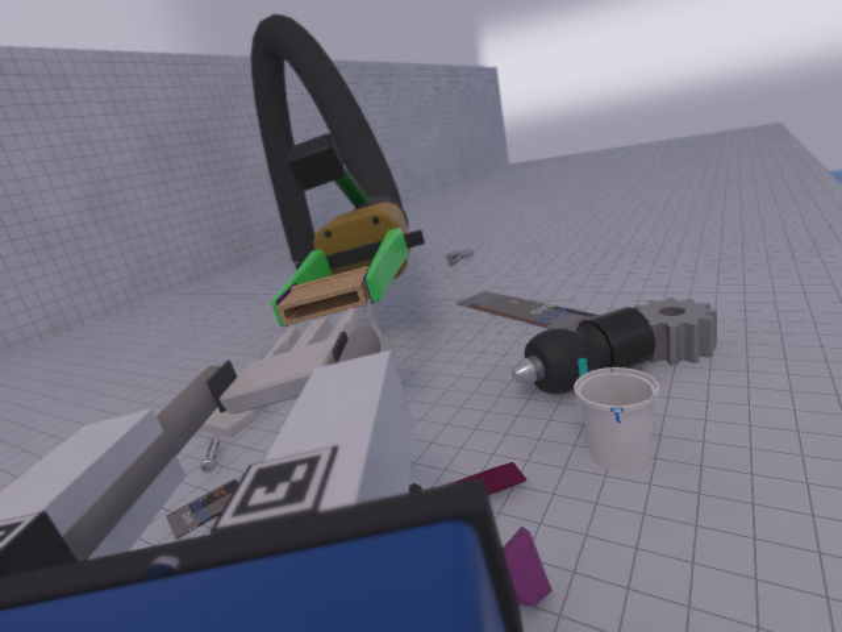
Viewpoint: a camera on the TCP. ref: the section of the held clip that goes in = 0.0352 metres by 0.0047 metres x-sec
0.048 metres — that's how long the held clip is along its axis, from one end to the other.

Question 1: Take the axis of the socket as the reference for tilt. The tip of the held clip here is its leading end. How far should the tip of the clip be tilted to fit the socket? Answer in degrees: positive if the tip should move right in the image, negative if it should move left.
-8°

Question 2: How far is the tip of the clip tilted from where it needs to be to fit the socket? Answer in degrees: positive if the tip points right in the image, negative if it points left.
+8°

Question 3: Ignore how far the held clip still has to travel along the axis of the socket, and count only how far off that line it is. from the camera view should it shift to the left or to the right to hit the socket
to the left

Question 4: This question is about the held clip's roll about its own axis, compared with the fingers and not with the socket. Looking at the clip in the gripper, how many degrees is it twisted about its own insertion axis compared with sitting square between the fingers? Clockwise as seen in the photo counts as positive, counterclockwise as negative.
-7°

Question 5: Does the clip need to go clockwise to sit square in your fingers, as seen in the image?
Yes

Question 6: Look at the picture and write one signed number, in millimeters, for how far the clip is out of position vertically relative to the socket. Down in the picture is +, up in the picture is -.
-1.6 mm

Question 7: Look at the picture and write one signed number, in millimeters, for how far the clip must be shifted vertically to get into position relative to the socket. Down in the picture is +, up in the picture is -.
+1.6 mm

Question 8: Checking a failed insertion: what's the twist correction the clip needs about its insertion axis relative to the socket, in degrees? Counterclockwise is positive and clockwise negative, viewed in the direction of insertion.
-6°

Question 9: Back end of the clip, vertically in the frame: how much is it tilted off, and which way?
8°, down

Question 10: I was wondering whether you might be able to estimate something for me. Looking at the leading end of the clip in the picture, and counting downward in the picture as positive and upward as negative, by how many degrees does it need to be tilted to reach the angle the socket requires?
+8°

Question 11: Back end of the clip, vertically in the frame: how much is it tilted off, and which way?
8°, down
